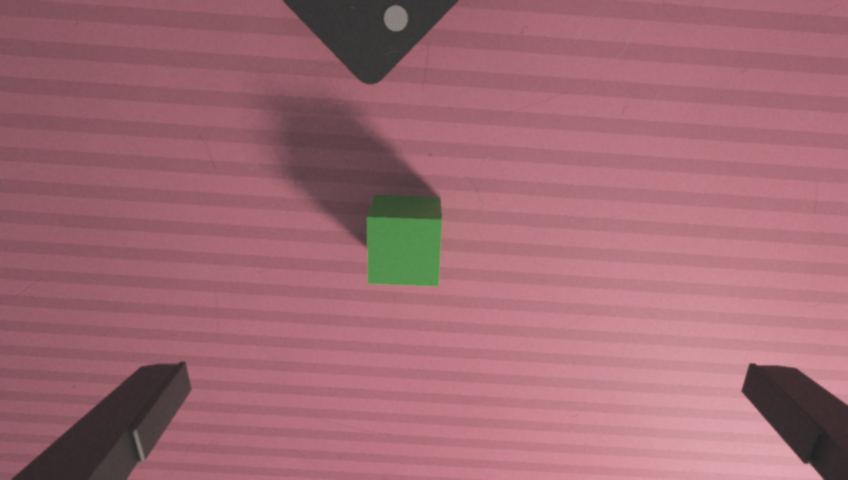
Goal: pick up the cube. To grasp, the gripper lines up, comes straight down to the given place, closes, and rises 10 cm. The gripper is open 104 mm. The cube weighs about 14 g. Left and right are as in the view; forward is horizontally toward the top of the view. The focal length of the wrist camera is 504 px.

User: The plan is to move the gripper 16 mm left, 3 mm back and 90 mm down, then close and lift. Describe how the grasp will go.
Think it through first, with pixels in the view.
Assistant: Open fingertips: [256, 223] and [548, 223]
Their height above the table: 14 mm
Way in: clear.
The fingers overlap it by 11 mm from their tips.
Width at the pads: 24 mm
Once gripped, the pads press on it head-on.
Weight: about 14 g
Center of mass: [405, 238], 7 mm horizontally from the middle of where it's gripped
The pads can hold that.
Answer: It's held firmly, and lifts cleanly.

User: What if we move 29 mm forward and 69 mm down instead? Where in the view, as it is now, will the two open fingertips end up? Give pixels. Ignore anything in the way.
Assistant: [275, 143] and [630, 143]

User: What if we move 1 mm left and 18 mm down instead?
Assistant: [219, 324] and [692, 325]
